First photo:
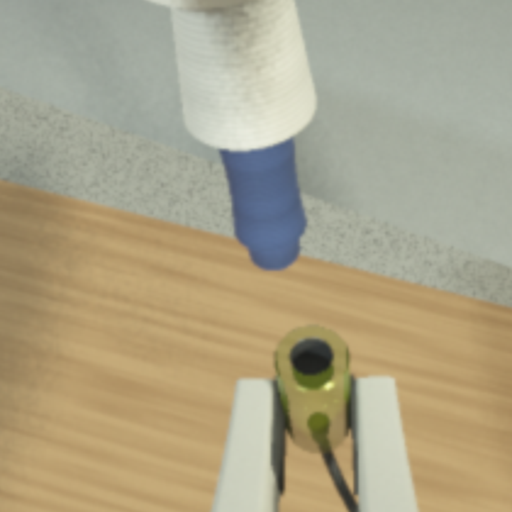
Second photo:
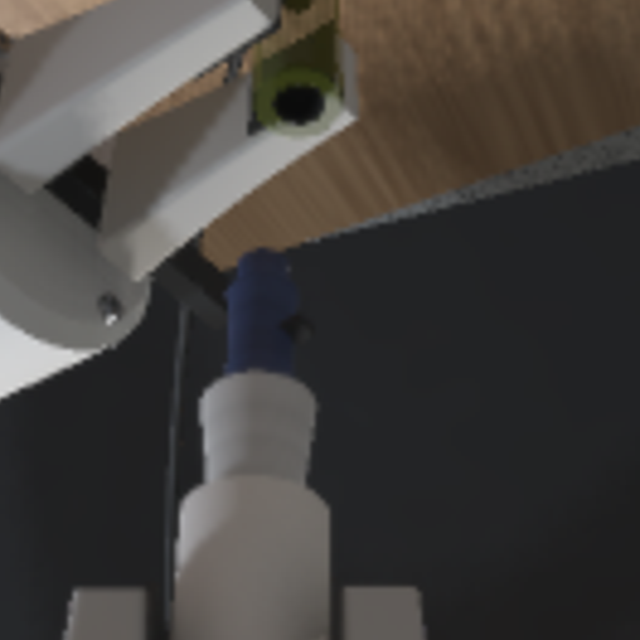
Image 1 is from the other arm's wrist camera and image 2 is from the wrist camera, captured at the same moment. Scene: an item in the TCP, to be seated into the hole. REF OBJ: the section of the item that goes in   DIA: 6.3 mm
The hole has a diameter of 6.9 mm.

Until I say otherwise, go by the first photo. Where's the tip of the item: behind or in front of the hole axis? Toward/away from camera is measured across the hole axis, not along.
In front

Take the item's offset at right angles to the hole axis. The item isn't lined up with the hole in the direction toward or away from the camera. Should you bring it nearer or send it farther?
Farther
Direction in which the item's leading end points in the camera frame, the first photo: [0.09, 0.66, 0.74]
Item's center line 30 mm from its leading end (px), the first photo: (234, 19)
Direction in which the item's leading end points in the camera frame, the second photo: [0.05, -0.77, 0.64]
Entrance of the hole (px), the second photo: (299, 104)
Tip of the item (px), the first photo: (275, 251)

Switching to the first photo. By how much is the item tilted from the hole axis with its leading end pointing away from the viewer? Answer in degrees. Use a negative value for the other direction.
+1
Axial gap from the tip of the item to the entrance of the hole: 29.8 mm
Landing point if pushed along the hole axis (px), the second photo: (265, 105)
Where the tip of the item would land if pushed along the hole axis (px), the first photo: (294, 376)
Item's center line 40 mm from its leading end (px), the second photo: (253, 561)
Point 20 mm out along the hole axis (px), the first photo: (303, 278)
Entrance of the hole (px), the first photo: (311, 355)
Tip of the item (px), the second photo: (263, 265)
